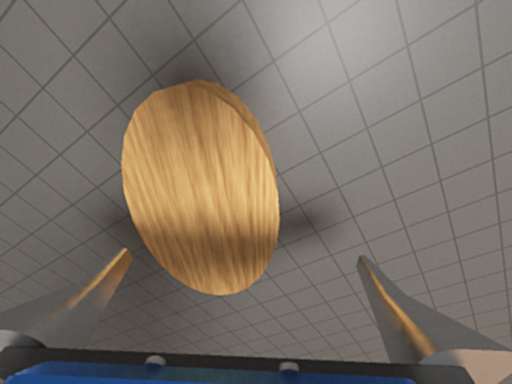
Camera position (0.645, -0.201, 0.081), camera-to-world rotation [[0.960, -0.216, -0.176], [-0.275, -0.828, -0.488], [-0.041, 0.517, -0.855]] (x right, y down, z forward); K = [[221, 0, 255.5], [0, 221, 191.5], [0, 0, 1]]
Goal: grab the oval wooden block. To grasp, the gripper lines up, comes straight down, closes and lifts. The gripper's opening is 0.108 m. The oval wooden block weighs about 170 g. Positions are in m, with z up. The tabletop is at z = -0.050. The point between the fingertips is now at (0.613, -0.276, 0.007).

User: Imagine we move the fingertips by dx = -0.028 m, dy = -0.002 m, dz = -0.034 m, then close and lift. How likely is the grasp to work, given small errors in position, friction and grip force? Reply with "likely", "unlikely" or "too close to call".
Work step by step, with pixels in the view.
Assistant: Open fingertips: (122, 222) and (291, 226)
Their height above the table: 0.023 m
Way in: clear.
The fingers overlap it by 0.005 m from their tips.
Width at the pads: 0.086 m
Once gripped, the pads press on it about 5° from head-on.
Weight: about 170 g
Center of mass: (210, 206), 0.008 m horizontally from the middle of where it's gripped
The pads can hold that.
Answer: likely
